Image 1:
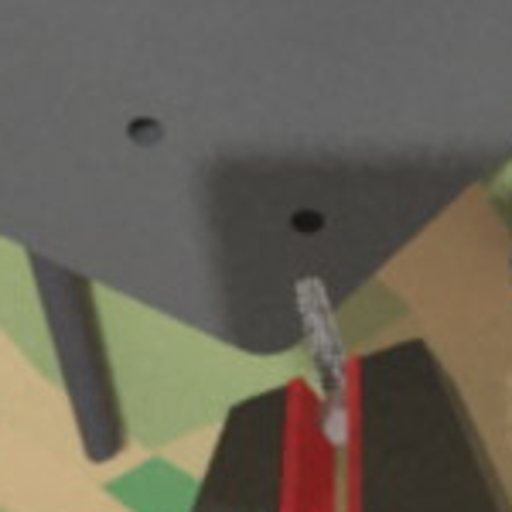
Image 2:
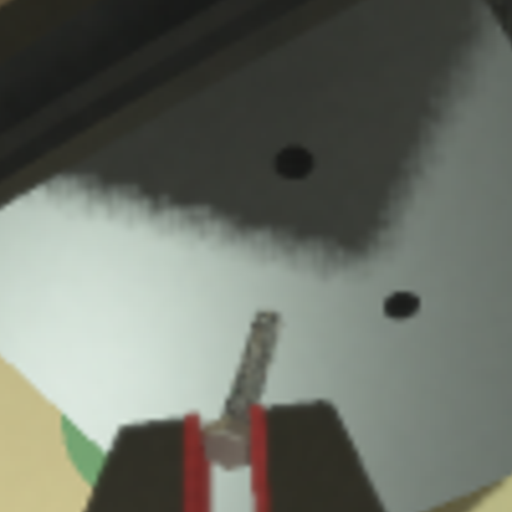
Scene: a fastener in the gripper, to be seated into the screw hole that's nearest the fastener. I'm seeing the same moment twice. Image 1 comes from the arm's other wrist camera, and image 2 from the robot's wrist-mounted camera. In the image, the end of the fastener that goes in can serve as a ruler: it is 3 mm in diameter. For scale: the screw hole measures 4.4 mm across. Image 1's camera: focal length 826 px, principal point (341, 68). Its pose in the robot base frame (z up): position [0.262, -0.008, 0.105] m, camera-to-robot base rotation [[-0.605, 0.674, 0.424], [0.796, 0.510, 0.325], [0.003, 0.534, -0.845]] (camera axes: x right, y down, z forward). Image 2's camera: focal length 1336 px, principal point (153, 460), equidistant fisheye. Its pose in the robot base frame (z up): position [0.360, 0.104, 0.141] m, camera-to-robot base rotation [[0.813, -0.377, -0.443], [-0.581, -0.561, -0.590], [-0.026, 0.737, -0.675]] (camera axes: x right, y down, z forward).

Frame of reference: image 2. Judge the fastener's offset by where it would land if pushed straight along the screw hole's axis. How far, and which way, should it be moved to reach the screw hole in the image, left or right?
3.6 mm right
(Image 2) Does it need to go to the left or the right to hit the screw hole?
right
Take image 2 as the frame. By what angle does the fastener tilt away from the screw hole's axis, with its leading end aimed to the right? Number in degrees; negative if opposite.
14
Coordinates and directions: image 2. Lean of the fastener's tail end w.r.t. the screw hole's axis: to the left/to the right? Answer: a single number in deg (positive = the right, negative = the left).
-14
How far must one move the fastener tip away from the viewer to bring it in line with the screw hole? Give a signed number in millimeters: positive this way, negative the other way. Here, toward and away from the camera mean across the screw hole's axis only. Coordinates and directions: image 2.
-6.0
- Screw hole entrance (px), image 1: (307, 221)
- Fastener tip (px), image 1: (308, 288)
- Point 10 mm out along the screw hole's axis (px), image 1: (304, 280)
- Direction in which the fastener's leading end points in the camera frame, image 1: [-0.23, -0.43, 0.87]
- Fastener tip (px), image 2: (269, 320)
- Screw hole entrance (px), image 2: (293, 163)
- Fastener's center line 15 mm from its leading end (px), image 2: (233, 430)
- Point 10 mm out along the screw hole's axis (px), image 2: (299, 220)
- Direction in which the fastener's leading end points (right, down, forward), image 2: [0.27, -0.73, 0.63]
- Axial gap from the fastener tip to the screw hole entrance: 17.6 mm
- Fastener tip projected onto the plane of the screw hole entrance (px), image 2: (262, 211)
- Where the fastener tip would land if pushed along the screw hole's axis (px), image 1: (313, 179)
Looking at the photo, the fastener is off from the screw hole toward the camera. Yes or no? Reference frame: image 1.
Yes
